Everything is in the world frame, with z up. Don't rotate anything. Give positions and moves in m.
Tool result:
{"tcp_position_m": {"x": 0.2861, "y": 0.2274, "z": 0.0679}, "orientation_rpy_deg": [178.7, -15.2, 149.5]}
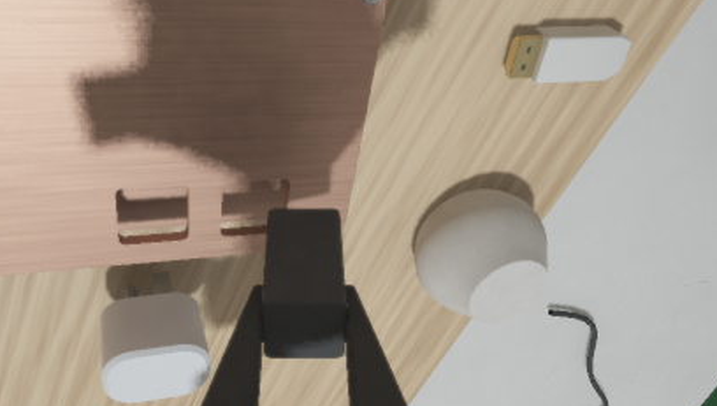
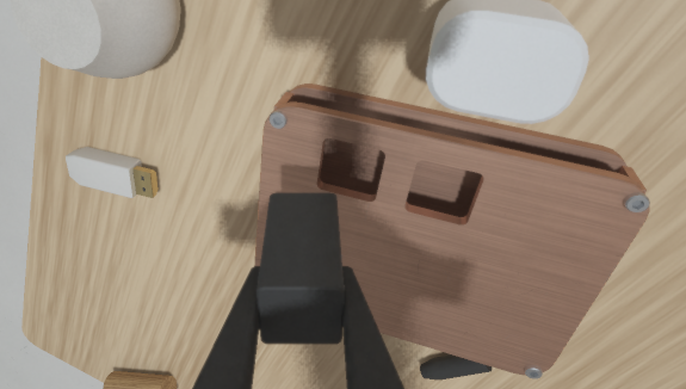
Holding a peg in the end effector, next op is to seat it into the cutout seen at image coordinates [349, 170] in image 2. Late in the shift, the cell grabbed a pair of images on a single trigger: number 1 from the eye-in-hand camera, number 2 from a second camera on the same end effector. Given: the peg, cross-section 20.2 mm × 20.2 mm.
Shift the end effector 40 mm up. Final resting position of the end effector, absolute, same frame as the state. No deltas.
{"x": 0.2861, "y": 0.2274, "z": 0.1079}
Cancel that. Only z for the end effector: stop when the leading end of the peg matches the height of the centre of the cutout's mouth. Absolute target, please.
{"x": 0.2861, "y": 0.2274, "z": 0.0452}
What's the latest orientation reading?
[178.7, -15.2, 149.5]
